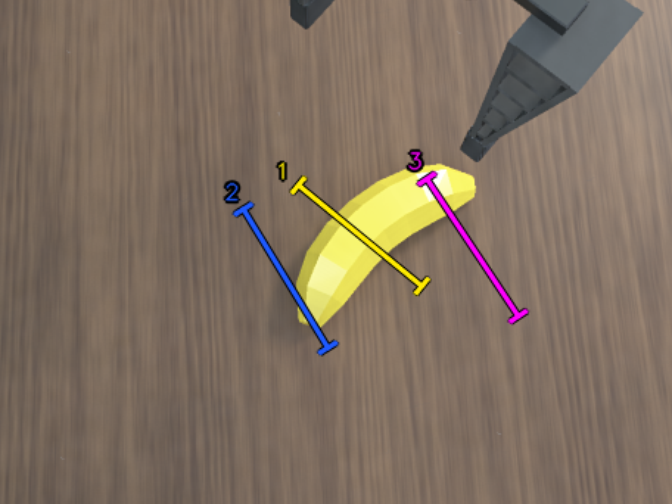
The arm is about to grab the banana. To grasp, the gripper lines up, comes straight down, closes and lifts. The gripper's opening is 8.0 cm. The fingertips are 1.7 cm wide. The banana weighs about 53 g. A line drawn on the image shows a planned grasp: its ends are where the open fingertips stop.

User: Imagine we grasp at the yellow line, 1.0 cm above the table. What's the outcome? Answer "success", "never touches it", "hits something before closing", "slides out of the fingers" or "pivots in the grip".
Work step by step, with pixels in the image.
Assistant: Open fingertips: [298, 185] and [421, 286]
Way in: clear.
The fingers overlap it by 1.7 cm from their tips.
Width at the pads: 3.3 cm
Once gripped, the pads press on it head-on.
Weight: about 53 g
Center of mass: [376, 230], 0.8 cm horizontally from the middle of where it's gripped
The pads can hold that.
Answer: success
